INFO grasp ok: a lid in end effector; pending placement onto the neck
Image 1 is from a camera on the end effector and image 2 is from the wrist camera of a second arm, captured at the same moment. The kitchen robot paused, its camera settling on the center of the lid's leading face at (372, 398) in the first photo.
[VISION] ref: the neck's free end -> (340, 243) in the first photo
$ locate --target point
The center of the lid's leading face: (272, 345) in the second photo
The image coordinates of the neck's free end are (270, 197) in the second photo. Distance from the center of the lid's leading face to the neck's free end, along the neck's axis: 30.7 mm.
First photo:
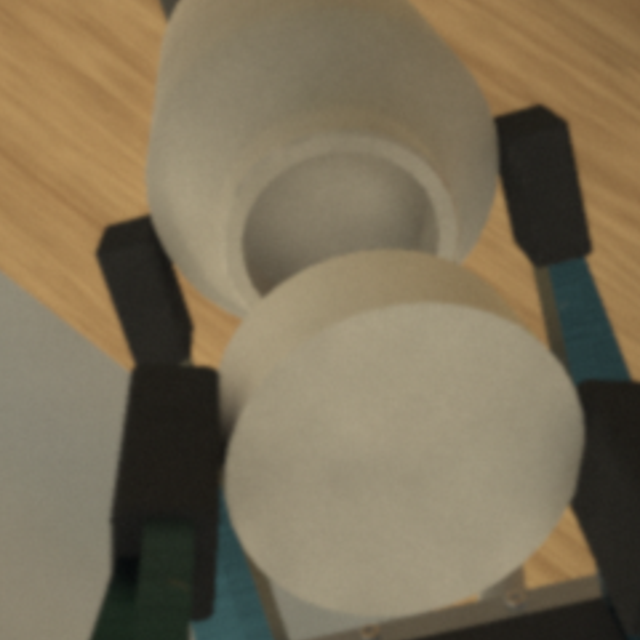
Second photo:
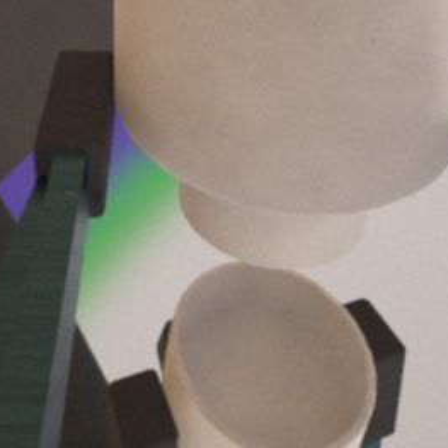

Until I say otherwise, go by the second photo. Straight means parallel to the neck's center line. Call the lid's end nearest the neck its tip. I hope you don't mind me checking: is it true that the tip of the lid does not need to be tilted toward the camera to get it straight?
Yes
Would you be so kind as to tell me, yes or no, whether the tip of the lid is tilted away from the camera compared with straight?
No
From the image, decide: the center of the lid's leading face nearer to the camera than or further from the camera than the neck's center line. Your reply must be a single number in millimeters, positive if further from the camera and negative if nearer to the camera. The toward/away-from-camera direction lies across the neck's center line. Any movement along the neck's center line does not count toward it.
-6.2
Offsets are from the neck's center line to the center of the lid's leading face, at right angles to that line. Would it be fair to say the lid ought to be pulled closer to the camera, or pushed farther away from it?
pushed
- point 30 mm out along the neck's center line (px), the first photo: (371, 350)
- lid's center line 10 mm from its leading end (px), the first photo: (393, 441)
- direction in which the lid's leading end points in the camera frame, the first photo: [-0.10, -0.34, 0.94]
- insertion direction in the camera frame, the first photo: [-0.01, -0.42, 0.91]
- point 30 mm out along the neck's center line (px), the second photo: (260, 314)
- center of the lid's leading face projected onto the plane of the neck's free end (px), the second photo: (284, 222)
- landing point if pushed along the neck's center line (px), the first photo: (341, 282)
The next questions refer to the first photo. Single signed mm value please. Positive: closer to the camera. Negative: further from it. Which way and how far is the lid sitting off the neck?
-6.7
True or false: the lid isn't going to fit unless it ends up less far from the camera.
True
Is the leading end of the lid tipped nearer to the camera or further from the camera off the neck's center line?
further
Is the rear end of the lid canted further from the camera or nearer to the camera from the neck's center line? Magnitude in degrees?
3° nearer
